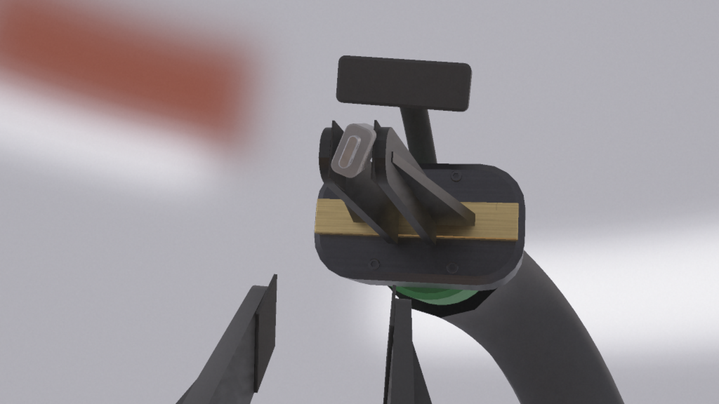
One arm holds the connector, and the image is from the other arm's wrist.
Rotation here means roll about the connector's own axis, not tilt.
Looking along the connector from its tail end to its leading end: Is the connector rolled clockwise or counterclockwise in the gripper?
counterclockwise
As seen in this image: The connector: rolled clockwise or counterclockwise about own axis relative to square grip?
clockwise
